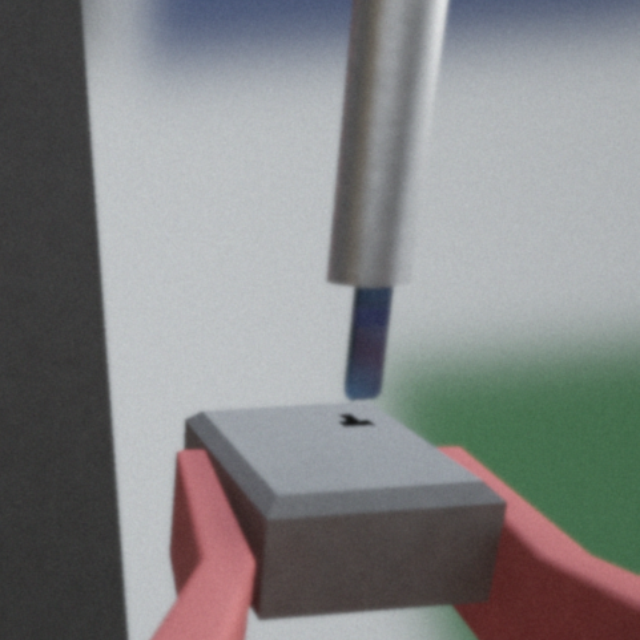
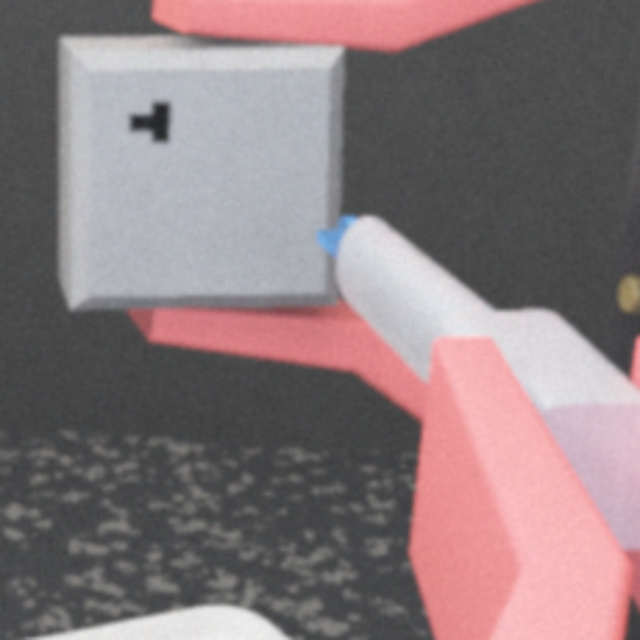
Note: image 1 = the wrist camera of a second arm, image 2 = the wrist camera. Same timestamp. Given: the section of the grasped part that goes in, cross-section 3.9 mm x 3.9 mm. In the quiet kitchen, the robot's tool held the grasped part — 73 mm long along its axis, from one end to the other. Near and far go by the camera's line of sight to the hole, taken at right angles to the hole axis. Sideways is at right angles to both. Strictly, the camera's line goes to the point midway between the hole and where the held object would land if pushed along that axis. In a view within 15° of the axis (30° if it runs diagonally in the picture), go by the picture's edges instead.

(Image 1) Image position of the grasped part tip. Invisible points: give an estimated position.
[356, 395]
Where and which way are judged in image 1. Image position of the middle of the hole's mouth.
[352, 419]
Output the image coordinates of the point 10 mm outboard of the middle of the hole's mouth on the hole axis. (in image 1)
[359, 354]
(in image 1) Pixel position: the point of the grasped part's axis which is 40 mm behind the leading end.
[395, 38]
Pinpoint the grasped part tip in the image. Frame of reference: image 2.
[333, 233]
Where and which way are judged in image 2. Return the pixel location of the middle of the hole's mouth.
[149, 122]
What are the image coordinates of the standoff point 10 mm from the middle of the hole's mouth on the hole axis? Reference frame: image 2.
[162, 137]
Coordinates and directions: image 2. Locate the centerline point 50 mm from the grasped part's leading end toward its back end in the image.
[486, 373]
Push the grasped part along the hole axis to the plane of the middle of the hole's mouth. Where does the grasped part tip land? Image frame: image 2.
[309, 211]
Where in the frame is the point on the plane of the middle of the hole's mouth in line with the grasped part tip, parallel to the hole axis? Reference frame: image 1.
[346, 482]
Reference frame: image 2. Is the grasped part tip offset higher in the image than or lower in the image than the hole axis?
Lower
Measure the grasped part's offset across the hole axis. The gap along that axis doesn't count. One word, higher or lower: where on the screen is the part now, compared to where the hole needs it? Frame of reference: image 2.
lower
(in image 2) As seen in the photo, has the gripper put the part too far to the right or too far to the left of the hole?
It has put it too far to the right.
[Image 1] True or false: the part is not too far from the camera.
True
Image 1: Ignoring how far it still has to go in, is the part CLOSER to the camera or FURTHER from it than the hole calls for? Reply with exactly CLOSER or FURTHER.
CLOSER
